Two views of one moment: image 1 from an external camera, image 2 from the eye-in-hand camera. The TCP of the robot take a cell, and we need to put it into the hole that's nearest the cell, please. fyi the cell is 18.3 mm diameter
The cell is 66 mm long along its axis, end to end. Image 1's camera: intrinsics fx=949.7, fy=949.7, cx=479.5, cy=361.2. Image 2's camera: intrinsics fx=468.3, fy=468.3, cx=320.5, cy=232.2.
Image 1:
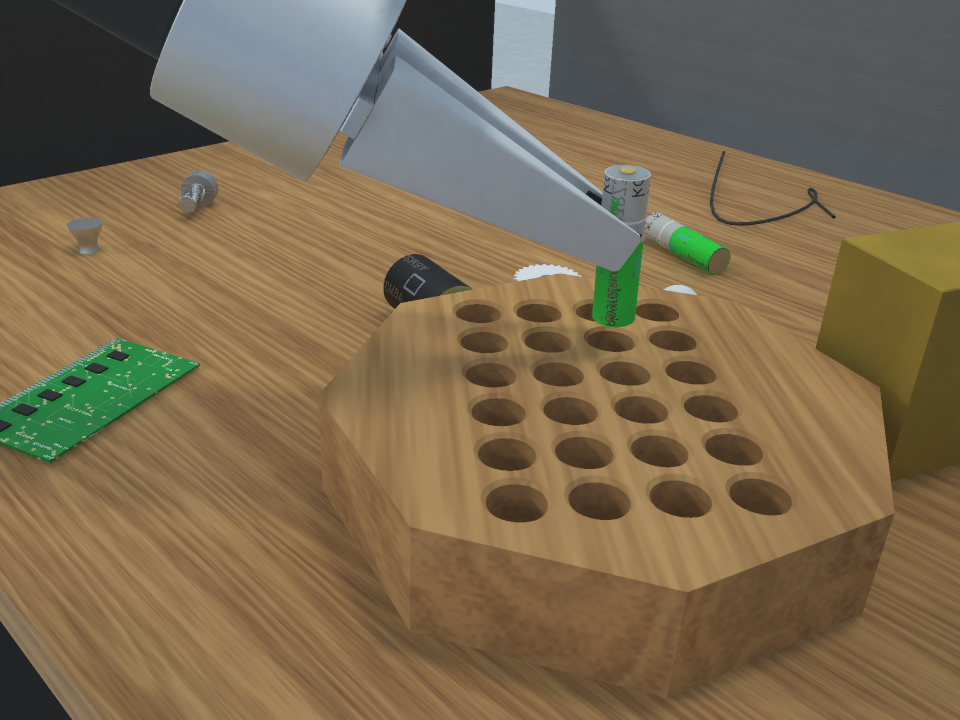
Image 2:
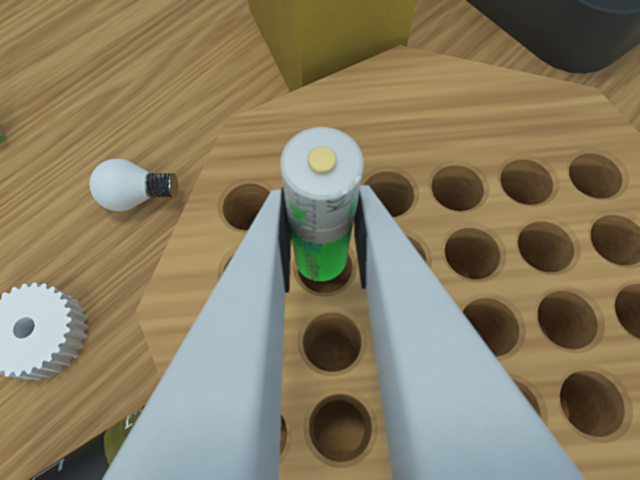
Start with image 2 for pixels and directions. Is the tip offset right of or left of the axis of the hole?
Left

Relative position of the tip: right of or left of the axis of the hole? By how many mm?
1.2 mm left

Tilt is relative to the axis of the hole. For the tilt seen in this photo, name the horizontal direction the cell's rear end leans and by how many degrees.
Right, 2°

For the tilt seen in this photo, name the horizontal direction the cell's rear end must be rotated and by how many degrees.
Left, 2°

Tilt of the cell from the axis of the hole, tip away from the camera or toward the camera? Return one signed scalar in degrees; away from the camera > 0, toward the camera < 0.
2

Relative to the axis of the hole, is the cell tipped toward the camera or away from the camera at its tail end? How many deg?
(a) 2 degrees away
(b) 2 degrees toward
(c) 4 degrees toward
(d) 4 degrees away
b

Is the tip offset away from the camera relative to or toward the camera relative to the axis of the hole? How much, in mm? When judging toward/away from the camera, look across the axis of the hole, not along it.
0.1 mm away
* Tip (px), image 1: [613, 317]
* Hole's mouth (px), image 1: [611, 338]
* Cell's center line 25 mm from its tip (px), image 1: [618, 264]
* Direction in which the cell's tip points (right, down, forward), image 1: [-0.01, 0.86, 0.52]
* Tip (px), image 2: [320, 255]
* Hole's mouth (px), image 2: [324, 265]
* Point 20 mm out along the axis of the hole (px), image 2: [323, 245]
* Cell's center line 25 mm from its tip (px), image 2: [321, 229]
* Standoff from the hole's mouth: 9.6 mm
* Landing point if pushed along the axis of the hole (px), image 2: [321, 264]
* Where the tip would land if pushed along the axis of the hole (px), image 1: [611, 337]

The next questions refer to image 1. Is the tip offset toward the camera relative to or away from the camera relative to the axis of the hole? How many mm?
1.2 mm away
